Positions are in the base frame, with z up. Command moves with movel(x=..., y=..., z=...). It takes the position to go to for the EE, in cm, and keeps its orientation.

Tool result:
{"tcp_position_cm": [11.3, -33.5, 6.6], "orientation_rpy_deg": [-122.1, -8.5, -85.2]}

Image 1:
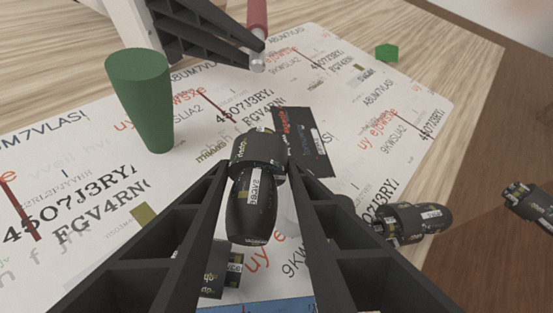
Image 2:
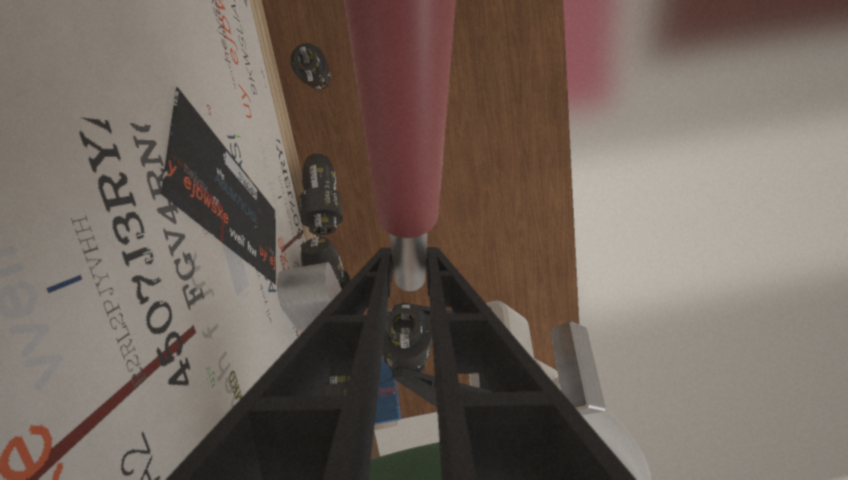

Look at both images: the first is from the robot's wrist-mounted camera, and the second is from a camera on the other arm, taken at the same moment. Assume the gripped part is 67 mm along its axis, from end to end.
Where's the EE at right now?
[11.3, -33.5, 6.6]
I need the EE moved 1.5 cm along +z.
movel(x=11.3, y=-33.5, z=8.1)
